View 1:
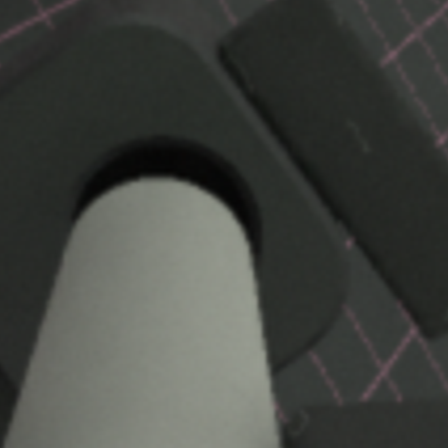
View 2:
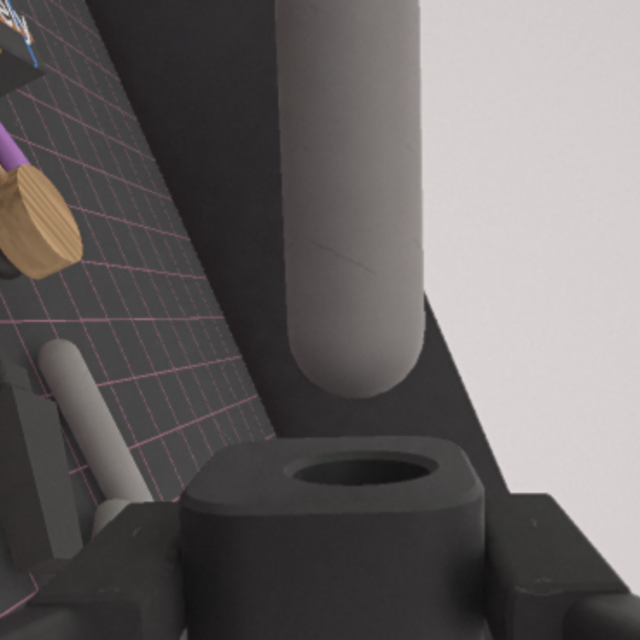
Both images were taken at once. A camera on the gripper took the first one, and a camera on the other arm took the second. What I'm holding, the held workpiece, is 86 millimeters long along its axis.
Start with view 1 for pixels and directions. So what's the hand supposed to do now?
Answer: It's lined up and straight, so slide it straight in.
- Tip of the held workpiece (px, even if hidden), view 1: (158,255)
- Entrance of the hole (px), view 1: (161,236)
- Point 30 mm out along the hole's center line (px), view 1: (155,316)
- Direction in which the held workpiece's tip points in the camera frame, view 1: [0.01, -0.15, 0.99]
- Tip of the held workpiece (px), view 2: (357,396)
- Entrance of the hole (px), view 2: (361,466)
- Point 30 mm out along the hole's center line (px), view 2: (353,174)
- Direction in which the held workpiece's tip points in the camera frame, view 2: [0.03, 0.99, 0.16]
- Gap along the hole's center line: 8 mm
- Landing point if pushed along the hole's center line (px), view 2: (359,466)
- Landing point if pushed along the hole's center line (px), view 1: (160,237)
